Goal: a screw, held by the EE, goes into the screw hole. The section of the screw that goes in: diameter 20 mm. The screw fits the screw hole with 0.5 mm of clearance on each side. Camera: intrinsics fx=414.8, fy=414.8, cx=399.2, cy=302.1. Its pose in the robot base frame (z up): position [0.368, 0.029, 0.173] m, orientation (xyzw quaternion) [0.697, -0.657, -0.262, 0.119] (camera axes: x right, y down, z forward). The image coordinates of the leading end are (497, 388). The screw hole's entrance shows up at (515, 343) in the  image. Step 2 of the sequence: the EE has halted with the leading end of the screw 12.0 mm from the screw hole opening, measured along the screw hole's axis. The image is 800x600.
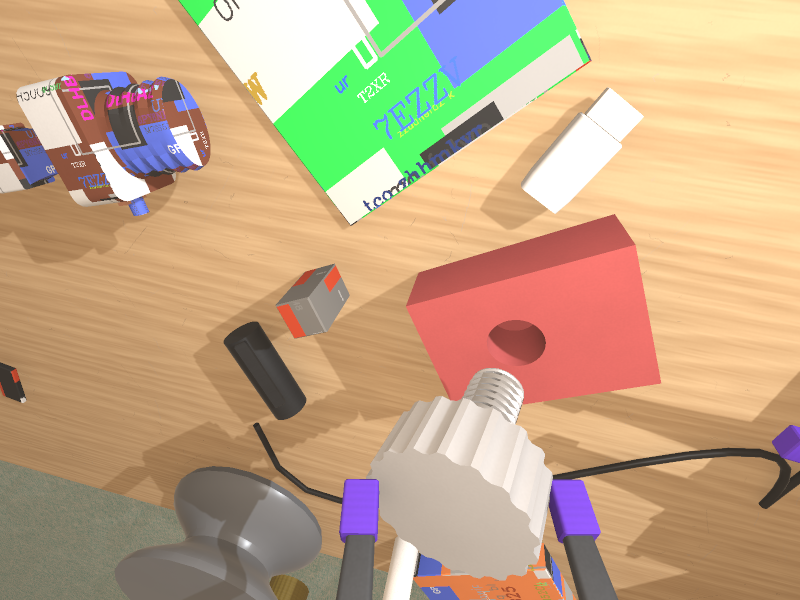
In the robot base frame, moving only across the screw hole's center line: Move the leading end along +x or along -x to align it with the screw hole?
+x
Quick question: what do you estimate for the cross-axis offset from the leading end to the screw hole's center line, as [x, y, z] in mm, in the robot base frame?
[12.3, -5.0, 0.0]
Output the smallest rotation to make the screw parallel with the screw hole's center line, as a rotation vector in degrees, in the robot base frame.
[14, 0, 0]
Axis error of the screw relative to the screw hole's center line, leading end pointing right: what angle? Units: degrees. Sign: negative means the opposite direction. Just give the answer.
14
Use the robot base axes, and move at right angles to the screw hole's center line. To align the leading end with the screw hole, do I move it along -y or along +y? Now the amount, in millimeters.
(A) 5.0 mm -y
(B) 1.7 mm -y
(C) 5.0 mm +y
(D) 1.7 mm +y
A
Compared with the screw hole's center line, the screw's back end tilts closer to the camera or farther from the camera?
Closer
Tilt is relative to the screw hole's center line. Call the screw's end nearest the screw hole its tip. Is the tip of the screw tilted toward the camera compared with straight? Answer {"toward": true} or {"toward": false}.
{"toward": false}
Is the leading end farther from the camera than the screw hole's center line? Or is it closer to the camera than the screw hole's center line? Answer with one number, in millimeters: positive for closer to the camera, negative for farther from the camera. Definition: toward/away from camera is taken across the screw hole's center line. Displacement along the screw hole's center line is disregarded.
-11.4
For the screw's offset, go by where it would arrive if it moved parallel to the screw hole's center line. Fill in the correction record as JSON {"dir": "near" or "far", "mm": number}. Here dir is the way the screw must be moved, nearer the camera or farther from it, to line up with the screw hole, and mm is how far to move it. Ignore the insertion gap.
{"dir": "near", "mm": 11.4}
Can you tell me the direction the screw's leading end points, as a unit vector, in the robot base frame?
[0.00, -0.24, -0.97]
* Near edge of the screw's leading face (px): (497, 368)
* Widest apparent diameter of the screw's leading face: 52 px
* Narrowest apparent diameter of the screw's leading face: 37 px
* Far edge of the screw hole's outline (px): (515, 366)
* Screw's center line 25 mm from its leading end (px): (477, 438)
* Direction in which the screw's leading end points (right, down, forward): [0.43, -0.47, 0.77]
